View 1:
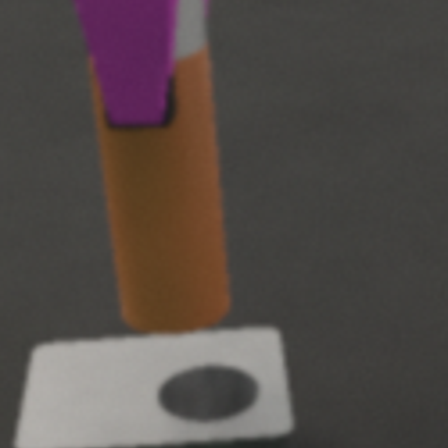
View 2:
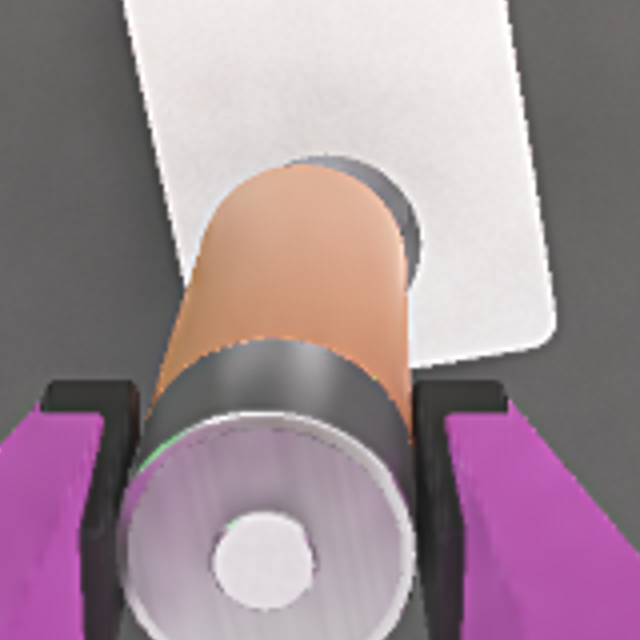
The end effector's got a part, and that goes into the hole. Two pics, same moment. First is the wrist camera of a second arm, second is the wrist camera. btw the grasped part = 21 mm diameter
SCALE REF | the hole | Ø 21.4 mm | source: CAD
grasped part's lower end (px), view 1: (175, 308)
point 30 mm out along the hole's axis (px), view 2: (327, 331)
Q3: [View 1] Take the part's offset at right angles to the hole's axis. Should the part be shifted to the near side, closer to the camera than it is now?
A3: No
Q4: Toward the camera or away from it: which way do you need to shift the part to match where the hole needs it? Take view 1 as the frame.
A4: Away
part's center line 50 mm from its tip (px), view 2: (278, 446)
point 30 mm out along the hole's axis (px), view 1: (197, 265)
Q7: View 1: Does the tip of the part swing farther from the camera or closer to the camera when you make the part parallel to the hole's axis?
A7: closer
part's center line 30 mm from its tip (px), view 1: (160, 170)
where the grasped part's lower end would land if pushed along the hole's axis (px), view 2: (304, 208)
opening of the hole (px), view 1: (208, 392)
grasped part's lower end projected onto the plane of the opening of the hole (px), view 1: (185, 398)
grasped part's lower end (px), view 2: (302, 263)
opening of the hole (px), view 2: (326, 246)
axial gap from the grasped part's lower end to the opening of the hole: 21.6 mm
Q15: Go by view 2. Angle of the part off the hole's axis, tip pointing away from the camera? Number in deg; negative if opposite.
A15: 0.0
